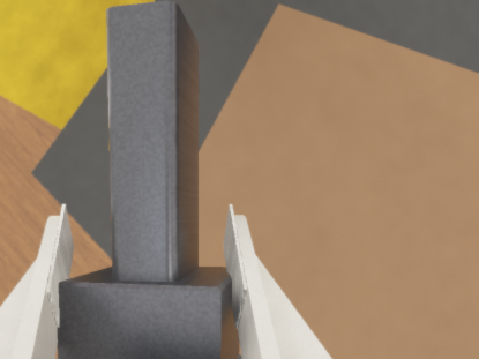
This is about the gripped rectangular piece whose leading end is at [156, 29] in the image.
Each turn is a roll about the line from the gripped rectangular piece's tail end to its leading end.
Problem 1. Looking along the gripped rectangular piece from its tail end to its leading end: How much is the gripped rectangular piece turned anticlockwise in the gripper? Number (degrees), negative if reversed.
17
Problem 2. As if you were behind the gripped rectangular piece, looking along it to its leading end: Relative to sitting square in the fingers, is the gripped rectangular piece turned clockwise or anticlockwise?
Anticlockwise
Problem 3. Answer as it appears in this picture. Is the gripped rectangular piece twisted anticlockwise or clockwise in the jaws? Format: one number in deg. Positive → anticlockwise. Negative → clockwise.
17
